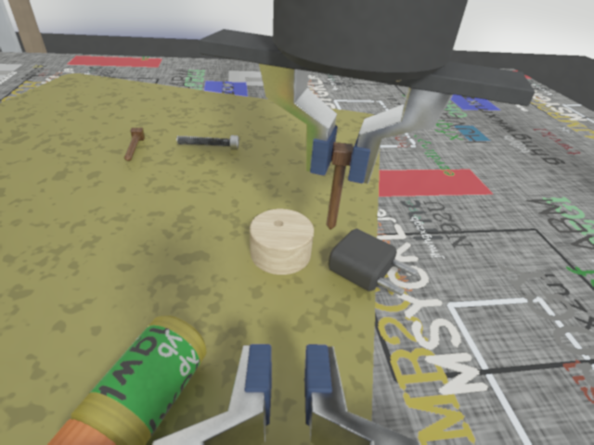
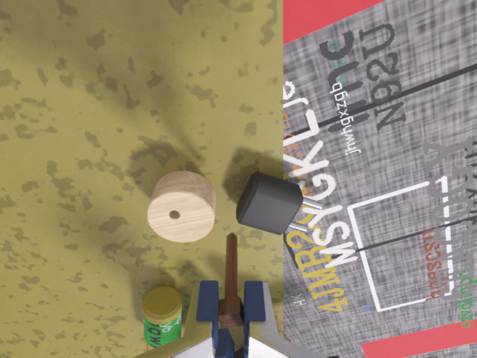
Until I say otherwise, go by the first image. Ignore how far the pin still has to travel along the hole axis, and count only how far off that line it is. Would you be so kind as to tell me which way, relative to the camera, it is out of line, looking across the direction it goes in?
Toward the camera
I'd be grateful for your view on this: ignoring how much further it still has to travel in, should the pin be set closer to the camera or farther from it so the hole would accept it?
farther
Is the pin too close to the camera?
Yes.
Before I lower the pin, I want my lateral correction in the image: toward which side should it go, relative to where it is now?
The left.
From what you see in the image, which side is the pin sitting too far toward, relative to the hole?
The right
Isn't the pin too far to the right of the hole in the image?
Yes
